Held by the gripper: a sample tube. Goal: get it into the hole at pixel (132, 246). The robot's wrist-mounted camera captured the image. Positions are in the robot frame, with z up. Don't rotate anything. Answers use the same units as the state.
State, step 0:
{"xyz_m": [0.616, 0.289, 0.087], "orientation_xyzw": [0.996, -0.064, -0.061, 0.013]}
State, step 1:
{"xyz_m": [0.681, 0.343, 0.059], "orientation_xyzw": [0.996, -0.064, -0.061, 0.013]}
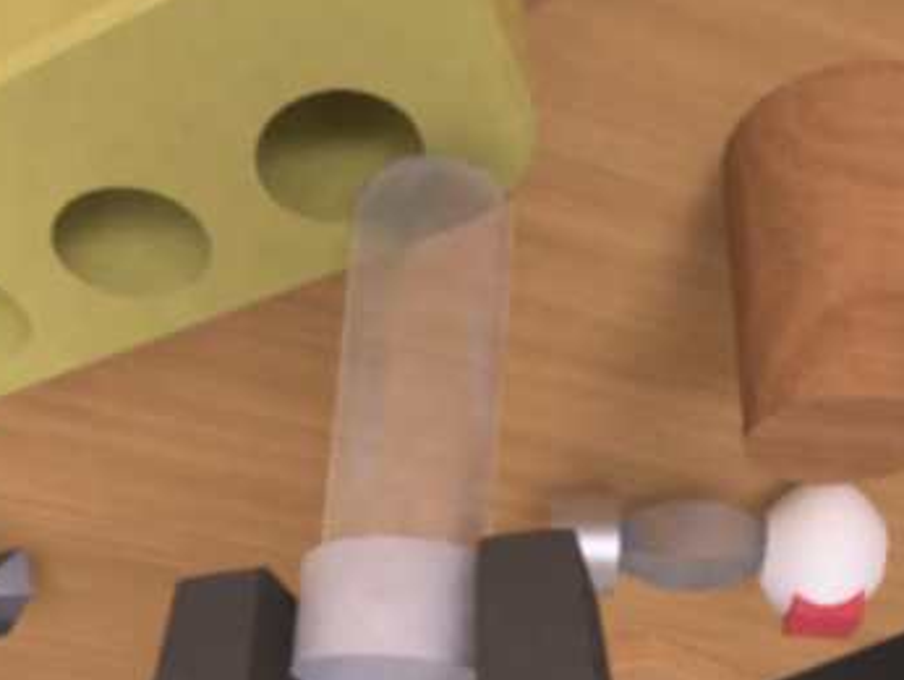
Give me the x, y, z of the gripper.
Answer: [0.681, 0.343, 0.059]
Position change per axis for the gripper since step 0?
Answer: [0.065, 0.054, -0.028]
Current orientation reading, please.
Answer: [0.996, -0.064, -0.061, 0.013]
